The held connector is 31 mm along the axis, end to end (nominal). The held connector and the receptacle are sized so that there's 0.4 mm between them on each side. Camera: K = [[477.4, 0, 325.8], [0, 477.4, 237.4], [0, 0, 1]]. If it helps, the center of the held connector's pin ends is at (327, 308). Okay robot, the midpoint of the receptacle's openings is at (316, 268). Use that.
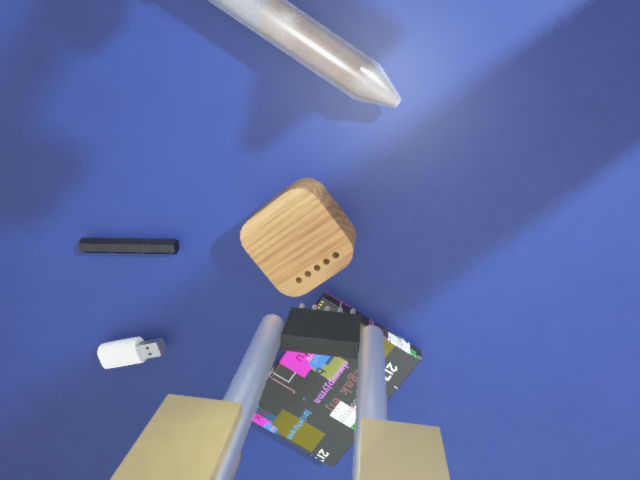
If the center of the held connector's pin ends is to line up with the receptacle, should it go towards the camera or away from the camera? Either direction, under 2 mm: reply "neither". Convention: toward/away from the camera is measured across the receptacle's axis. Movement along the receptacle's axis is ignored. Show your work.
Leading end at (327, 308), receptacle at (316, 268)
Gap along the axis ≈ 20.0 mm
Pushed straight in, it lands at (332, 287)
Its miss has a component of 13.7 px away from the camera
Scale that way ≈ 2.12 px/mm
Offset = 13.7 / 2.12 = 6.5 mm
Answer: towards
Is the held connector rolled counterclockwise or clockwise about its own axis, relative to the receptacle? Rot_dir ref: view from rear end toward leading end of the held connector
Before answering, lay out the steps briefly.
Across its leading end, its midline runs from (299, 305) to (355, 311)
Matched to the receptacle, that would run from (305, 322) to (350, 293)
So it's rolled about 41° clockwise
Answer: clockwise
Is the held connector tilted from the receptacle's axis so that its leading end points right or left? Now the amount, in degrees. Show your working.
Leading end at (327, 308)
30 mm back along its center line: (319, 346)
If it were straight, that would be at (317, 348)
The difference has a component of 1.7 px right
At about 2.98 px/mm, that's 1.7 / 2.98 = 0.6 mm
Its rear end leans asin(0.6 / 30) = 1° that way, so its leading end points left
Answer: left, 1°
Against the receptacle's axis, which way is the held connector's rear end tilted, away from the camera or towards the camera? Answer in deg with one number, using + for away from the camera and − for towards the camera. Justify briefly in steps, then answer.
If it were straight, the held connector would be seen about 27° from end-on
It's seen about 26° from end-on
Its rear end leans 27 - 26 = 1° towards the camera, so its leading end points away from the camera
Answer: -1
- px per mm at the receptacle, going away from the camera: 2.1
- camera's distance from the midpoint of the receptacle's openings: 20.6 cm
